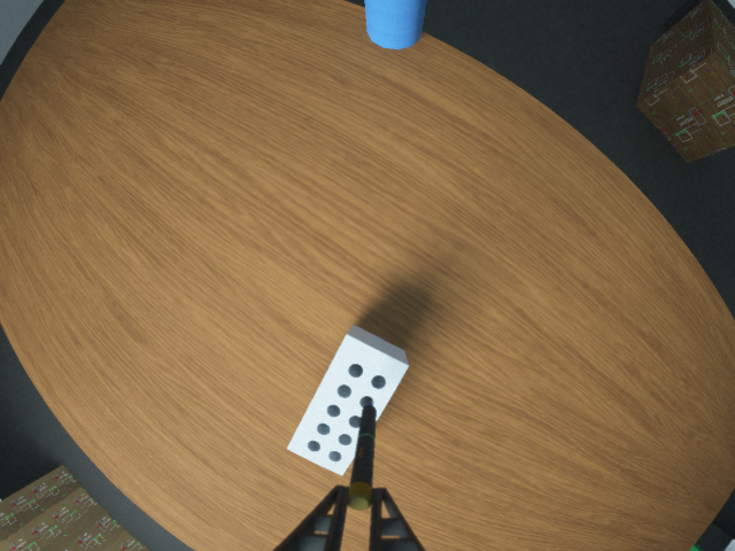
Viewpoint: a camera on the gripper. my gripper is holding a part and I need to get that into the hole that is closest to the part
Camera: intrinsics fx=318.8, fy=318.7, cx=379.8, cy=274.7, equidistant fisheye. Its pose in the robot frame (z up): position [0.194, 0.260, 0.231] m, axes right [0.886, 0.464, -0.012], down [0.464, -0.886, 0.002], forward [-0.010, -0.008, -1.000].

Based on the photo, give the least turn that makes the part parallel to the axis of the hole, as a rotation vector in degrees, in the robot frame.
[0, 0, 0]
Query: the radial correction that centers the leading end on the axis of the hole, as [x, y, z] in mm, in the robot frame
[-0.5, -4.7, 0.0]
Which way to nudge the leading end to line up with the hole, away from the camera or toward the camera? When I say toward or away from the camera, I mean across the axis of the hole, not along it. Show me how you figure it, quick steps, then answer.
Leading end at (370, 401), hole at (366, 402)
Gap along the axis ≈ 8.1 mm
Pushed straight in, it lands at (370, 397)
Its miss has a component of 6.0 px toward the camera
Scale that way ≈ 1.42 px/mm
Offset = 6.0 / 1.42 = 4.2 mm
Answer: away
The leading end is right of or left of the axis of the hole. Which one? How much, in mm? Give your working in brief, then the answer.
Leading end at (370, 401), hole at (366, 402)
Gap along the axis ≈ 8.1 mm
Pushed straight in, it lands at (370, 397)
Its miss has a component of 3.3 px right
Scale that way ≈ 1.58 px/mm
Offset = 3.3 / 1.58 = 2.1 mm
Answer: right, 2.1 mm
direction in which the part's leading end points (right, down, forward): [0.01, 0.00, 1.00]
